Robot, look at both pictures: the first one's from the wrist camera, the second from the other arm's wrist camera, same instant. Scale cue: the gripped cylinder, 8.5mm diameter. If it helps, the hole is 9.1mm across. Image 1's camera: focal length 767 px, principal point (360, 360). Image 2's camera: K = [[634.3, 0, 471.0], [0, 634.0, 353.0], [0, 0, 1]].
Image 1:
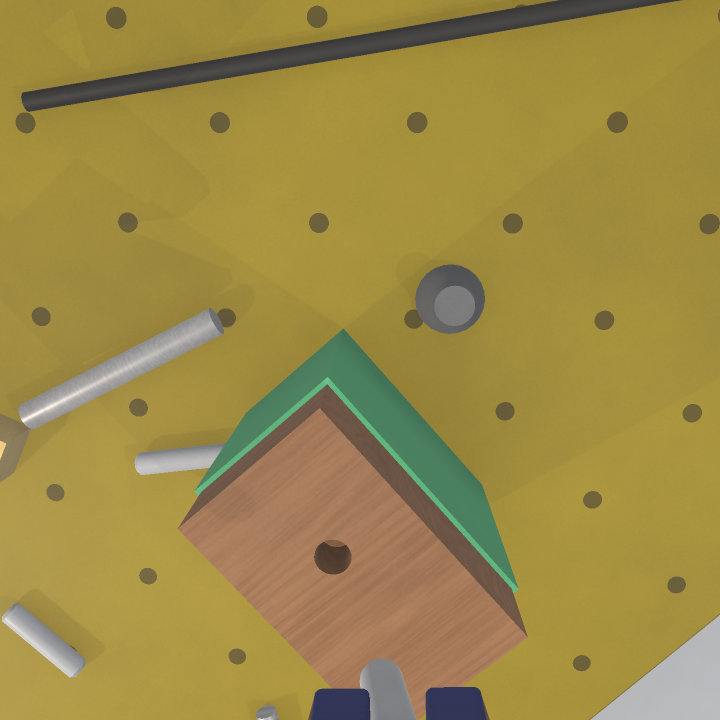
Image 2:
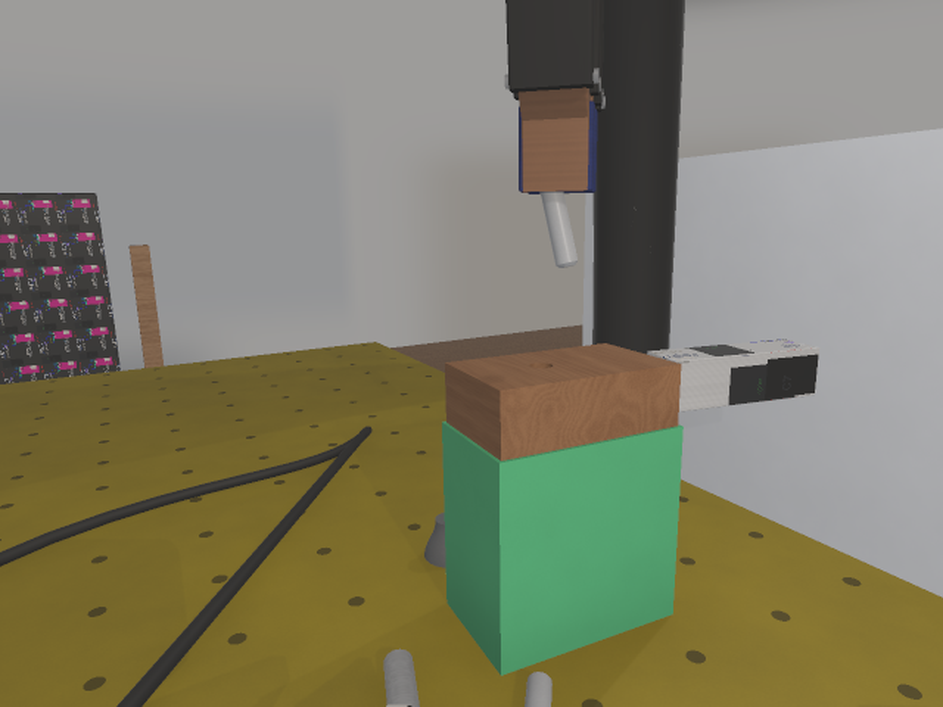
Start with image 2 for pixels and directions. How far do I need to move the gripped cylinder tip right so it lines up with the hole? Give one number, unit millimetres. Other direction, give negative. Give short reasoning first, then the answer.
Tip at (567, 266), hole at (540, 365)
Gap along the axis ≈ 36.2 mm
Pushed straight in, it lands at (566, 359)
Its miss has a component of 25.2 px right
Scale that way ≈ 2.62 px/mm
Offset = 25.2 / 2.62 = 9.6 mm
Final answer: -9.6
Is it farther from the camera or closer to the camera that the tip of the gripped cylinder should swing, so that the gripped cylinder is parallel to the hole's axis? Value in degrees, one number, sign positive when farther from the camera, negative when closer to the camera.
7
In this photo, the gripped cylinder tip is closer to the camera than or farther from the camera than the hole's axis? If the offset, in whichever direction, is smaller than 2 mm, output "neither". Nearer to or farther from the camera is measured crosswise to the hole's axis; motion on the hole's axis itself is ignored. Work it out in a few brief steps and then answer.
Image 2: tip at (567, 266), hole at (540, 365)
Image 1: tip at (380, 678), hole at (332, 557)
Let g be the gap along the axis, d the offset away from image 2's camera, and s the offset to the right in image 2
s ≈ 9.6 mm
In image 2 it looks 37.6 mm out along the axis: 0.97 g + 0.23 d = 37.6
In image 1 it looks 12.8 mm across the axis (right is positive): 0.96 d + 0.28 s = 12.8
Solving: g = 36.3 mm, d = 10.5 mm
Final answer: farther
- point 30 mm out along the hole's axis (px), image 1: (323, 623)
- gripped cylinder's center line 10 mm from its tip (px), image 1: (385, 698)
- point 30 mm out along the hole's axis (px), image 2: (541, 286)
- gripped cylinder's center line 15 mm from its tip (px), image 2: (559, 227)
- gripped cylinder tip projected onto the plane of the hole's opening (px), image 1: (381, 588)
